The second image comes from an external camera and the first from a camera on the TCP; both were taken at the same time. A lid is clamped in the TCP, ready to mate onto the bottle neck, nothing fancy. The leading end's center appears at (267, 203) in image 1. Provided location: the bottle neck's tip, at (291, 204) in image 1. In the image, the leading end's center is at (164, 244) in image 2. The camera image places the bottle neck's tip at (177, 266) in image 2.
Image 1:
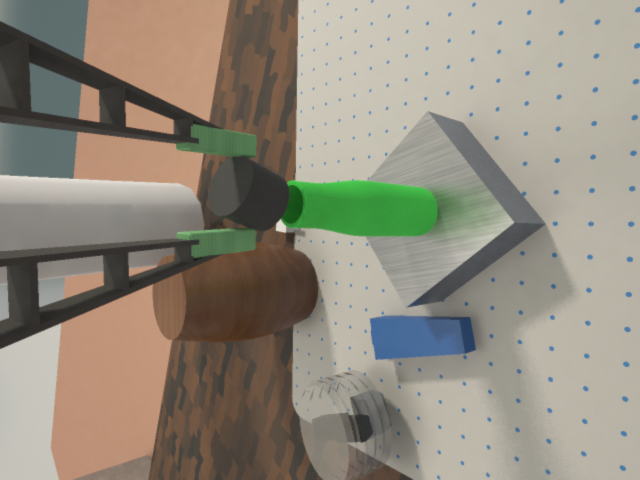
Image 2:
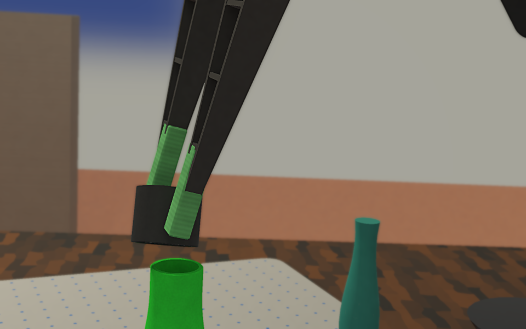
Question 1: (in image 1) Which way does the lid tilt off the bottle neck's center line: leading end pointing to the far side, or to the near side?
far side
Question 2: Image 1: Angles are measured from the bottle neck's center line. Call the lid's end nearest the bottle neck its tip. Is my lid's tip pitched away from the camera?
Yes.
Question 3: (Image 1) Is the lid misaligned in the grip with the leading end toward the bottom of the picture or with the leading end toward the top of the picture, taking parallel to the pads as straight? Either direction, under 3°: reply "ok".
down
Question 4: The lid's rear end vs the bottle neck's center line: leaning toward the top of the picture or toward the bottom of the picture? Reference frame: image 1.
up
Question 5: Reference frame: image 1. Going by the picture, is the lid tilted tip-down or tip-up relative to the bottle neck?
tip-down
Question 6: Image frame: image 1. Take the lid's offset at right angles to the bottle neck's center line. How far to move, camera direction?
4.6 mm toward the camera.
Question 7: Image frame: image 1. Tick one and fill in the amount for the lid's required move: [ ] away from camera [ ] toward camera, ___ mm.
Toward camera, 4.6 mm
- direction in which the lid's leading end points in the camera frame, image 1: [0.61, 0.28, 0.74]
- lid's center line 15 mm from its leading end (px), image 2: (168, 200)
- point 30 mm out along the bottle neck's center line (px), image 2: (180, 180)
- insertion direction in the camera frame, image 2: [-0.06, 0.98, 0.18]
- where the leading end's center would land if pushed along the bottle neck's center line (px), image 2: (163, 266)
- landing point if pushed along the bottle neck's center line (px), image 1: (283, 204)
